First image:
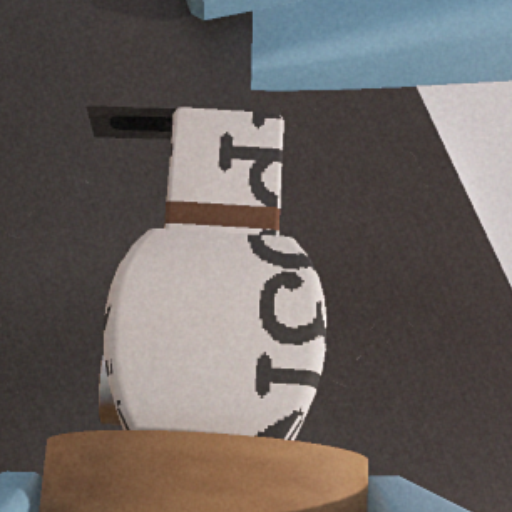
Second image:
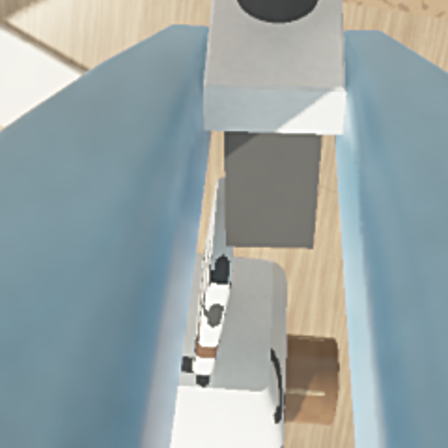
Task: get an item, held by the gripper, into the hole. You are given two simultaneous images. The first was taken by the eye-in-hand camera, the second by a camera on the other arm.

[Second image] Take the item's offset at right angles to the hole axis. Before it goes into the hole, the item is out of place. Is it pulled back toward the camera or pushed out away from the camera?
Pulled back
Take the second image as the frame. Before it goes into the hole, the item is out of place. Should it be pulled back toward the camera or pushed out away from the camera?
Pushed out
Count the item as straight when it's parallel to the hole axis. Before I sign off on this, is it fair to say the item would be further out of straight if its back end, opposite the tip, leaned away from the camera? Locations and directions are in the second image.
Yes
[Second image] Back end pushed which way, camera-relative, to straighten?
Toward the camera.
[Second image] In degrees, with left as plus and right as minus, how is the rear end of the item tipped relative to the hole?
+7°
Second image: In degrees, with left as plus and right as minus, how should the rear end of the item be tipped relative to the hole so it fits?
-7°
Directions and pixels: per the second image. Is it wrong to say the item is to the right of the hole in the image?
Yes
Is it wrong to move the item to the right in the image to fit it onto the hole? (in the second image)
No
